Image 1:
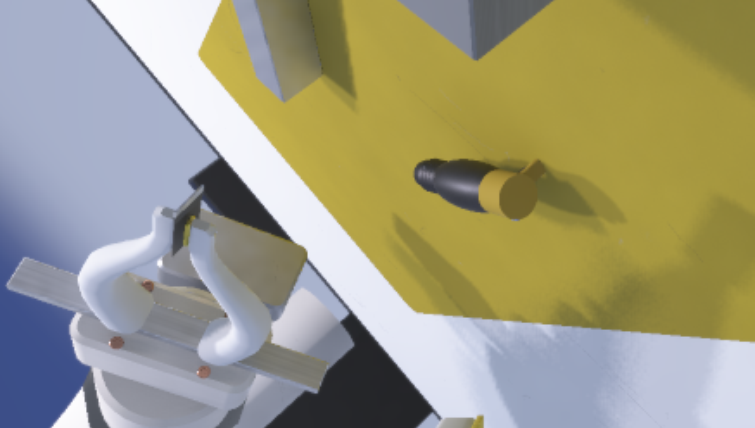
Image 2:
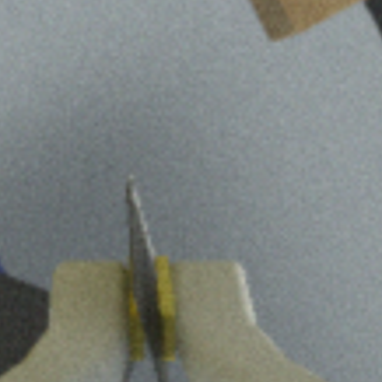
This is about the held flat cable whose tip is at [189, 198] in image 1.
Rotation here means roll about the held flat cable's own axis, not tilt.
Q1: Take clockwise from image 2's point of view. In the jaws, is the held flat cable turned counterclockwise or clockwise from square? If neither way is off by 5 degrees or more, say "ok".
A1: counterclockwise
